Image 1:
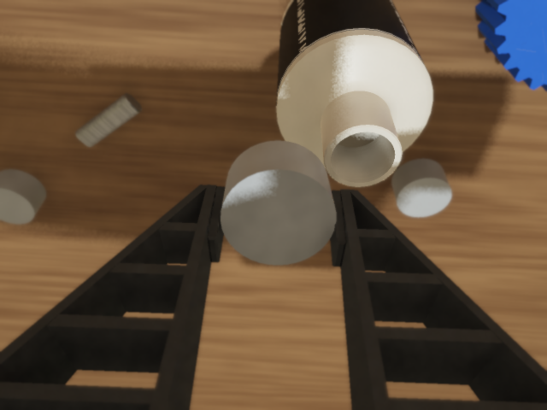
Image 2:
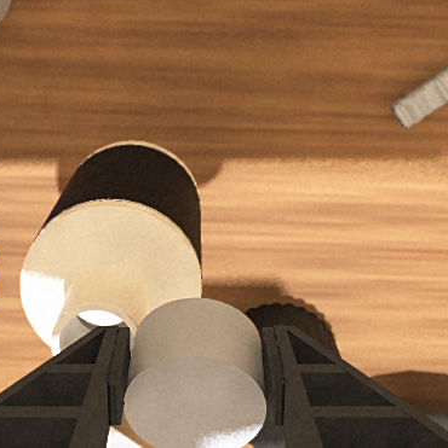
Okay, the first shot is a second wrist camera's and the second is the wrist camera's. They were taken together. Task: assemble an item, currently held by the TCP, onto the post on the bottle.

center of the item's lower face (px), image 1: (277, 187)
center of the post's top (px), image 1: (362, 158)
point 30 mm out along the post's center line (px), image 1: (384, 267)
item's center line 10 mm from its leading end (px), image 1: (278, 212)
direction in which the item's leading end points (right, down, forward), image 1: [-0.01, -0.54, 0.84]
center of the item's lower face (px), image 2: (197, 346)
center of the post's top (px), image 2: (96, 344)
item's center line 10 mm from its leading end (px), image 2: (195, 394)
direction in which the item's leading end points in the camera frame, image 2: [0.03, -0.42, 0.91]
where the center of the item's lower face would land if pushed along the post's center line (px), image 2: (197, 326)
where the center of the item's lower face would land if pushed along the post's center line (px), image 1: (278, 169)

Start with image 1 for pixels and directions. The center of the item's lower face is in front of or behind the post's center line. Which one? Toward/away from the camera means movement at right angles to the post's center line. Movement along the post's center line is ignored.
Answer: behind

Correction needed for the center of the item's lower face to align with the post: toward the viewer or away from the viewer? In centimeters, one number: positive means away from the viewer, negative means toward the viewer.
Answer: -0.1

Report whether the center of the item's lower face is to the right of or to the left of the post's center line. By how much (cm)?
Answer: left, 1.9 cm

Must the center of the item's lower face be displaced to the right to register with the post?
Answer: yes

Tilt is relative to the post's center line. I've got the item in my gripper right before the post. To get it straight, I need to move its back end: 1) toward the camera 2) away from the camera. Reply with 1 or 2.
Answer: 2

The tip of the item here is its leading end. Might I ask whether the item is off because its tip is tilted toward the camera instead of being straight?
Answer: No

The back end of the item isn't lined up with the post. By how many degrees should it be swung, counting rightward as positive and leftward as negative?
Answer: -4°

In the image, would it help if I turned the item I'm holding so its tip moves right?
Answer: Yes
